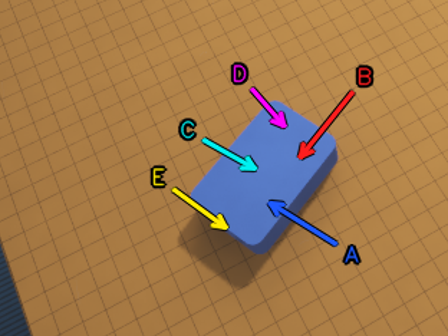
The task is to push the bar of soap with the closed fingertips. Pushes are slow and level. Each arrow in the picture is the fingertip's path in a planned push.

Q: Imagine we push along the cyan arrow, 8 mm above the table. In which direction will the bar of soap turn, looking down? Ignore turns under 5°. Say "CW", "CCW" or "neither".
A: neither
